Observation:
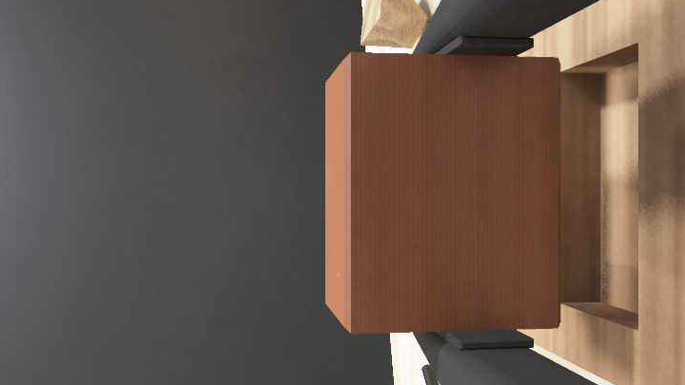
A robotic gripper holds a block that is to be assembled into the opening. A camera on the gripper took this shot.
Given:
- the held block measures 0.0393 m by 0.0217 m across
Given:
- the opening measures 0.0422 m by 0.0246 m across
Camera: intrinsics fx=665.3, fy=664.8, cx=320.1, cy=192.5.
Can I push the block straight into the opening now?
Yes. It's lined up and straight, so guide it straight in.
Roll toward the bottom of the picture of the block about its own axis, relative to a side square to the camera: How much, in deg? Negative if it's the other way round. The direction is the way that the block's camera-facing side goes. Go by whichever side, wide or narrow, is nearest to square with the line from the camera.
0.0
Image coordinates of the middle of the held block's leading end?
(531, 192)
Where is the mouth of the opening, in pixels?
(593, 187)
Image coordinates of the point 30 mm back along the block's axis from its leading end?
(347, 193)
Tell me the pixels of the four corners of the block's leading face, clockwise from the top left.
(506, 86), (560, 64), (560, 321), (506, 299)
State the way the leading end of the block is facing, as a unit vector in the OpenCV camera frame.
[0.99, 0.00, 0.12]
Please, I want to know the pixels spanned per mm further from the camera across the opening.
3.2
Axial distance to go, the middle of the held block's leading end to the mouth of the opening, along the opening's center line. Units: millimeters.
11.2 mm
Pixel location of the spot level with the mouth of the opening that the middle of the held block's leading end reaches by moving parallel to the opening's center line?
(596, 192)
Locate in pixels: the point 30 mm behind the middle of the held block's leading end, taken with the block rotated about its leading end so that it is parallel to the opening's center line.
(347, 192)
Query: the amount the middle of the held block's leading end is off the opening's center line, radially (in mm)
1.3 mm
